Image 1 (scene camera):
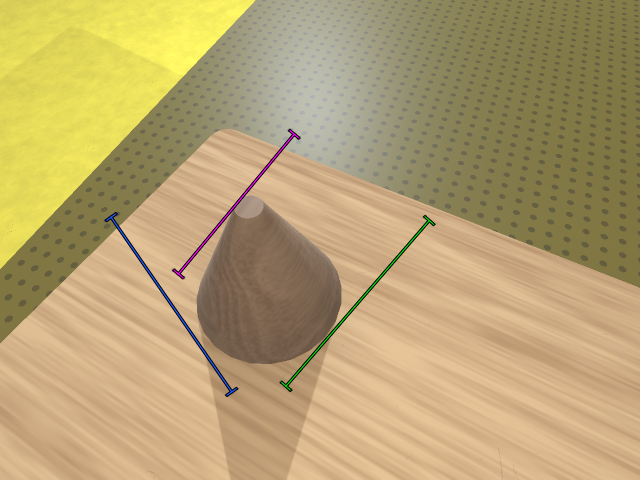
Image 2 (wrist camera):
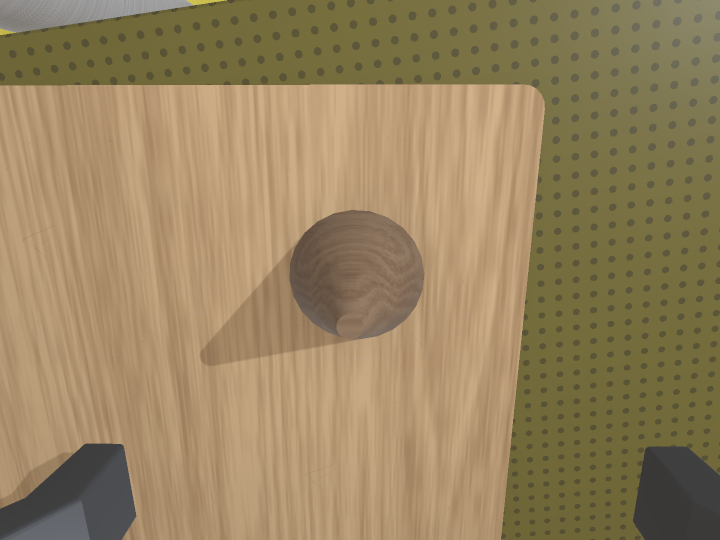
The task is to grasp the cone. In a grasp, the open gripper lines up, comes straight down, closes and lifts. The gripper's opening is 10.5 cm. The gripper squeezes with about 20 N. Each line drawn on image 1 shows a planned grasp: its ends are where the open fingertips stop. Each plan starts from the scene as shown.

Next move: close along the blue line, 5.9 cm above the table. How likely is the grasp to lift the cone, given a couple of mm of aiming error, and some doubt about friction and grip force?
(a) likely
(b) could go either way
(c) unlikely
c

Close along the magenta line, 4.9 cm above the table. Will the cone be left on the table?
Yes
